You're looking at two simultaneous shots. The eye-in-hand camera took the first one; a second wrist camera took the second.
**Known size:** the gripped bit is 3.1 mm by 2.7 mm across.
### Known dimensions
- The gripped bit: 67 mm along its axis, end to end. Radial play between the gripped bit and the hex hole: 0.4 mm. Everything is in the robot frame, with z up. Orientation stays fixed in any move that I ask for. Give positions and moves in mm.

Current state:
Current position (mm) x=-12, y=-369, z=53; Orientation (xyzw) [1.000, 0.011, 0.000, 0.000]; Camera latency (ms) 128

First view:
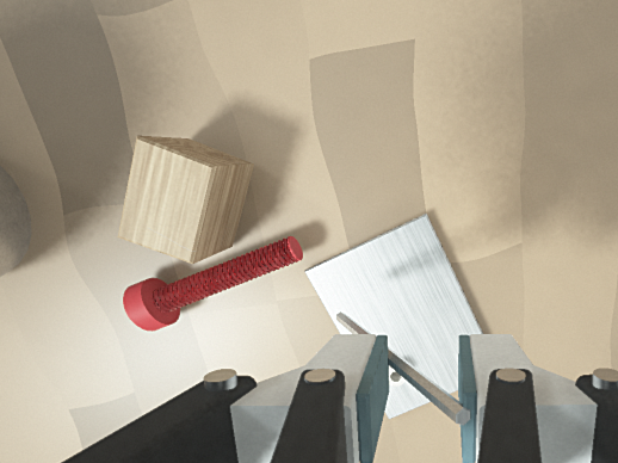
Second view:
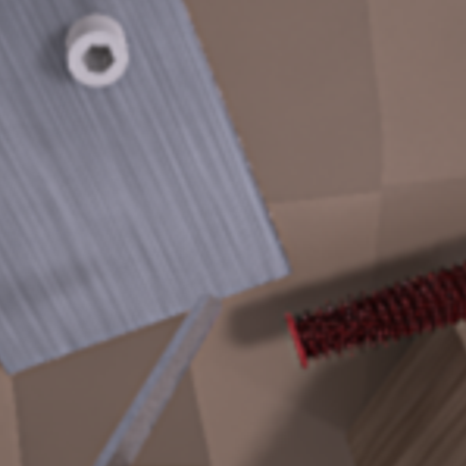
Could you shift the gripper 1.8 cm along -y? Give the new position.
x=-12, y=-387, z=53
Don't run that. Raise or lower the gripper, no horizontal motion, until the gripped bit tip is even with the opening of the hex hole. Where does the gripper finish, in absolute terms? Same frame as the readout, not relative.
x=-12, y=-369, z=40
